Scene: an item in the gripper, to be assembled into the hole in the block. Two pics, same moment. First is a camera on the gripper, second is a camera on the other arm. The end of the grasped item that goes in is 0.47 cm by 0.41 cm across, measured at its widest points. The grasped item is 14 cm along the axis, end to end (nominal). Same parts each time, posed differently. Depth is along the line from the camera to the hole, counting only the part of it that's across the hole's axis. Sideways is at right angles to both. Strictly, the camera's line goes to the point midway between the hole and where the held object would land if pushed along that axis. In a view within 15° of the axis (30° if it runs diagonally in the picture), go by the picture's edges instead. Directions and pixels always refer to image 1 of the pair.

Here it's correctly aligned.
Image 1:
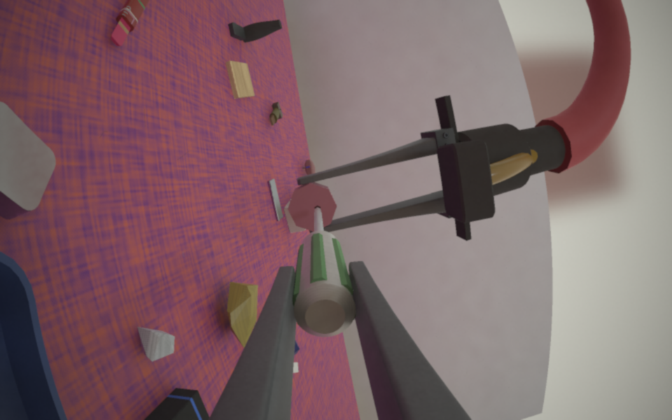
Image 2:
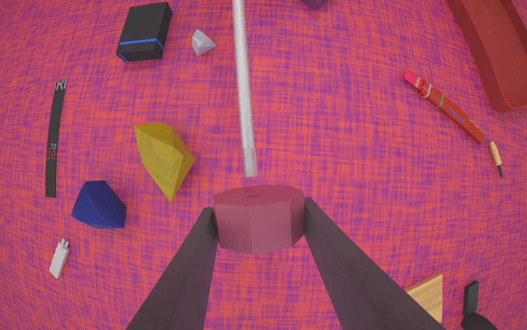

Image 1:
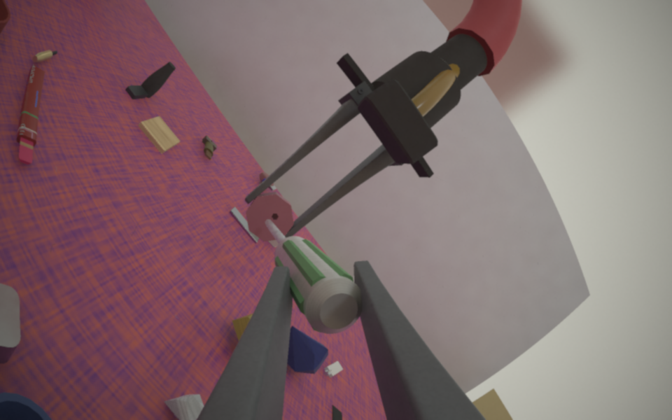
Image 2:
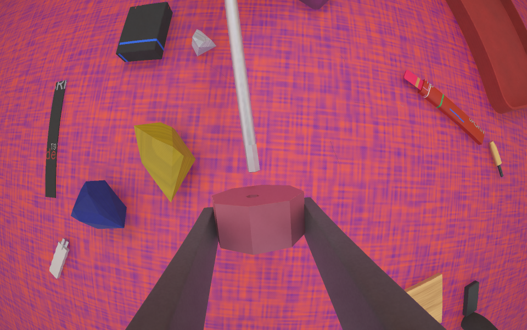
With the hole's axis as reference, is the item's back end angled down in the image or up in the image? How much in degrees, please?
Up, 2°
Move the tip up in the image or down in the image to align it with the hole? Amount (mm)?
Up, 2.2 mm
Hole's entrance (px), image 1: (275, 216)
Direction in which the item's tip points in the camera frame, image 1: [-0.32, -0.12, 0.94]
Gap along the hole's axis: 8.1 mm

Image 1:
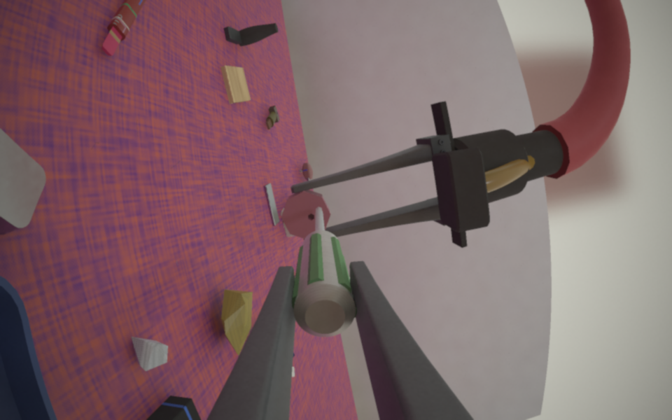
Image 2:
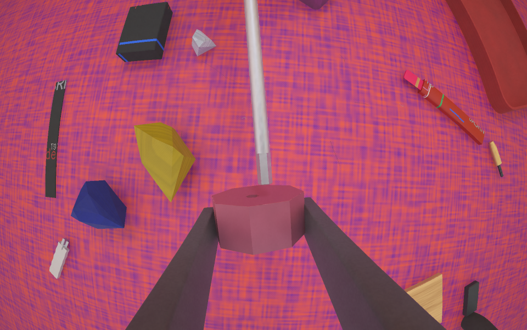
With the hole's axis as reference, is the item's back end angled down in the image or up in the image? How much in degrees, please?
0°
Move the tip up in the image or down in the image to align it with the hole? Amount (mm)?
Down, 5.8 mm
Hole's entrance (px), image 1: (311, 217)
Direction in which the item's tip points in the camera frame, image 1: [-0.06, -0.19, 0.98]
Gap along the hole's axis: 5.1 mm

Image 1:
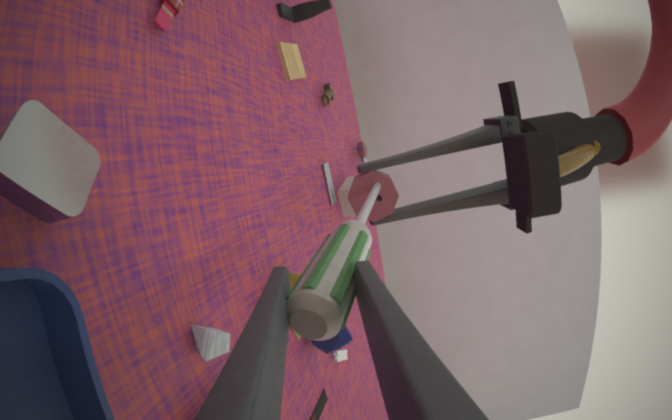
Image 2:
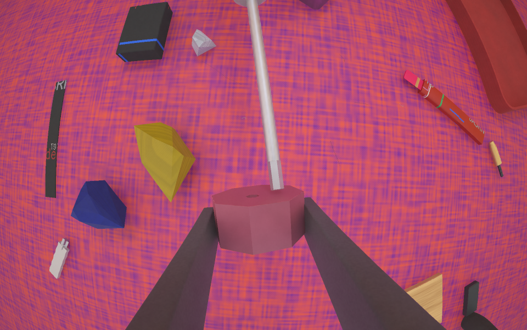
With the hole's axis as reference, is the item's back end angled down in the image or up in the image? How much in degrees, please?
Down, 5°
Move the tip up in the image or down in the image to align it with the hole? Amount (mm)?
Down, 8.8 mm
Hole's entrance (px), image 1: (378, 198)
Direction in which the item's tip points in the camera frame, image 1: [0.25, -0.32, 0.91]
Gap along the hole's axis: 1.6 mm

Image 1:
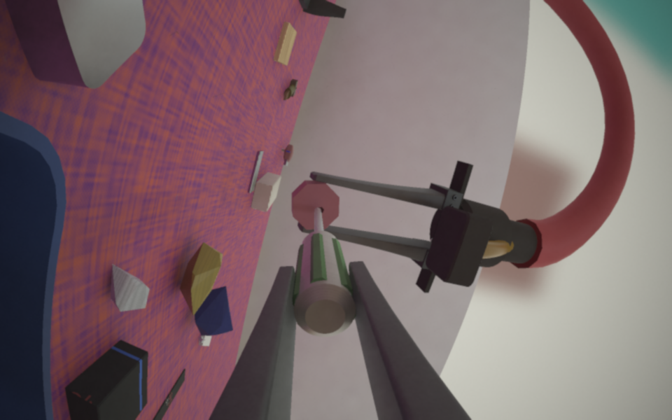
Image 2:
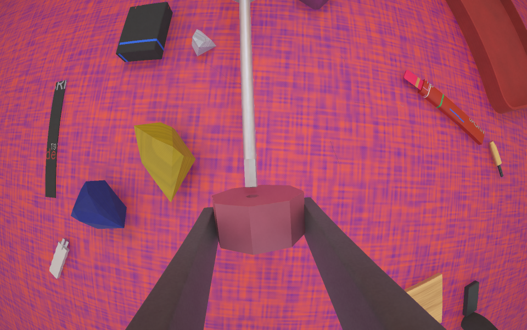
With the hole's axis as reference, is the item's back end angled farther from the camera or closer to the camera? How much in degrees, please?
Closer, 7°
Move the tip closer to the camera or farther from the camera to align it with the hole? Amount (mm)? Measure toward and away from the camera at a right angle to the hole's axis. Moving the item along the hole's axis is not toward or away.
Farther, 1.5 mm
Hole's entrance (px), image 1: (320, 210)
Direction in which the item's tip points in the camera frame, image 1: [-0.06, -0.18, 0.98]
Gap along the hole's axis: 2.7 mm
